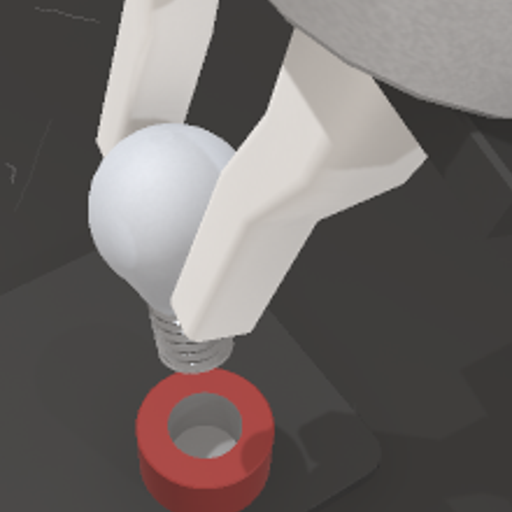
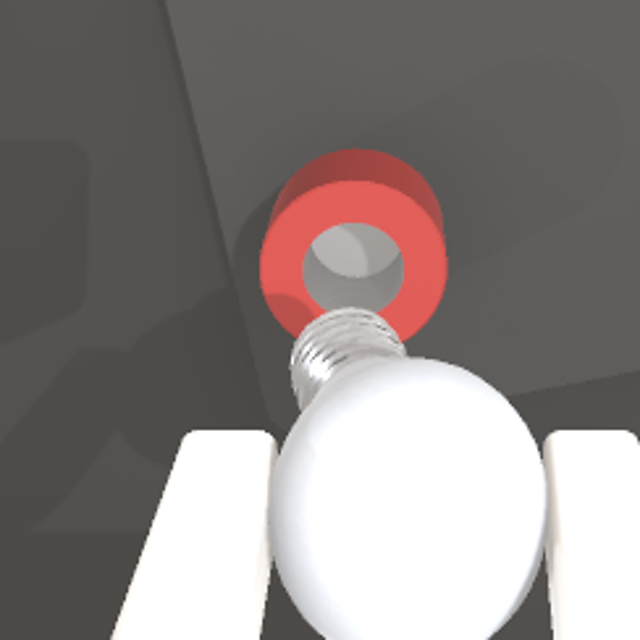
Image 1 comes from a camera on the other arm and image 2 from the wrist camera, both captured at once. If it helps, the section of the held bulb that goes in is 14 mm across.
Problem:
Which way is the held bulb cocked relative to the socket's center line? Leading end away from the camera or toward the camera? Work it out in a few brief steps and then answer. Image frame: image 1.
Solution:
Leading end at (195, 348)
30 mm back along its center line: (173, 211)
If it were straight, that would be at (195, 240)
The difference has a component of 32.7 px away from the camera
At about 4.87 px/mm, that's 32.7 / 4.87 = 6.7 mm
Its tail end leans asin(6.7 / 30) = 13° that way, so its leading end points toward the camera
=> Toward

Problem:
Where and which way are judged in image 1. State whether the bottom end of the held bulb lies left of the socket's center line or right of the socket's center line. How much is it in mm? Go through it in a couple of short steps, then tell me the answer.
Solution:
Leading end at (195, 348), socket at (205, 424)
Gap along the axis ≈ 29.1 mm
Pushed straight in, it lands at (196, 427)
Its miss has a component of 8.8 px left
Scale that way ≈ 4.92 px/mm
Offset = 8.8 / 4.92 = 1.8 mm
=> Left, 1.8 mm

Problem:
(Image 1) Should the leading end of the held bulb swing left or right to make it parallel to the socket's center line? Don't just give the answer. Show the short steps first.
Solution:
Leading end at (195, 348)
30 mm back along its center line: (173, 211)
If it were straight, that would be at (195, 240)
The difference has a component of 22.7 px left
At about 6.41 px/mm, that's 22.7 / 6.41 = 3.5 mm
Its tail end leans asin(3.5 / 30) = 7° that way, so its leading end points right
=> Left
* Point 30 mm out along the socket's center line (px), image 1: (205, 342)
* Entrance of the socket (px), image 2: (353, 270)
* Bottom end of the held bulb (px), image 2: (344, 357)
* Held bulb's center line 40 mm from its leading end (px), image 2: (438, 569)
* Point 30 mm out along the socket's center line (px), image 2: (344, 376)
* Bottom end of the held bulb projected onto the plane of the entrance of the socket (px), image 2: (353, 258)

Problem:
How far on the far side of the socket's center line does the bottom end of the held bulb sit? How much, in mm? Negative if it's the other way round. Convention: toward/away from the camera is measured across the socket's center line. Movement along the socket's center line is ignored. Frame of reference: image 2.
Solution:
-1.9

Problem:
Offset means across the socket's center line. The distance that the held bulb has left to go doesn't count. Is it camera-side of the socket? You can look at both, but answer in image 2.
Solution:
Yes.
